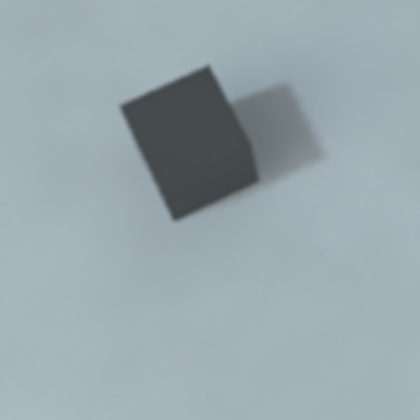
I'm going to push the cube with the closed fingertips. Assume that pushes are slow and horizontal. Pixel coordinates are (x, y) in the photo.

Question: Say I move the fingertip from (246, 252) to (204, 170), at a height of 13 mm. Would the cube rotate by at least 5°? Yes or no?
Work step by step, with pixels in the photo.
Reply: In the photo, it goes mostly up.
The center of mass is at (191, 144).
The push's line passes through the center of mass.
Pushing up, through the center of mass, slides it with almost no turn.
Answer: No
